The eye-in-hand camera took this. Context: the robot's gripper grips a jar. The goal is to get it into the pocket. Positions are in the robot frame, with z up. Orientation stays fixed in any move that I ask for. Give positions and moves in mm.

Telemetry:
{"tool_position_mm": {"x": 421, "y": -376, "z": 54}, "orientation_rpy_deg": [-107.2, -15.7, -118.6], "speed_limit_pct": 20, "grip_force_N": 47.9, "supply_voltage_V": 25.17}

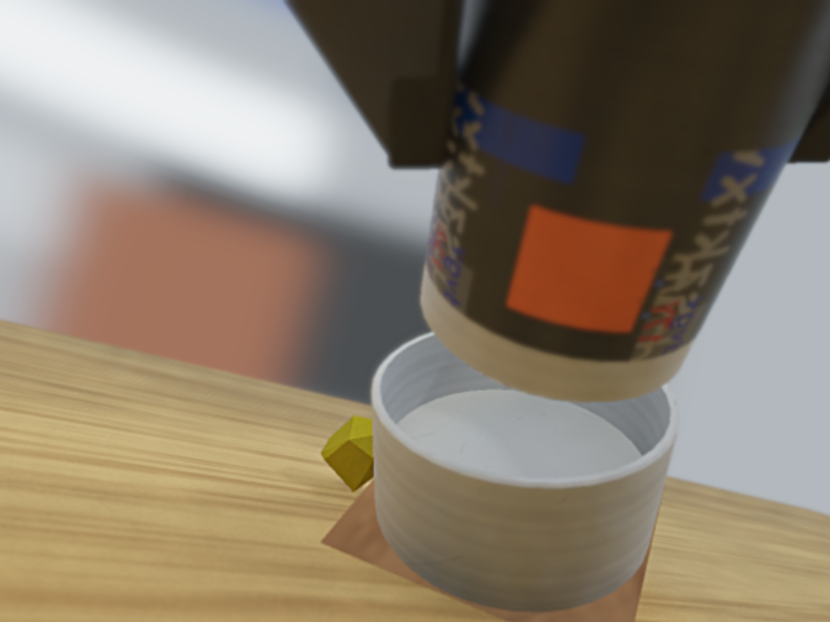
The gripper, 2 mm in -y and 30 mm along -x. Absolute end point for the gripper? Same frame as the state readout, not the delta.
{"x": 391, "y": -378, "z": 54}
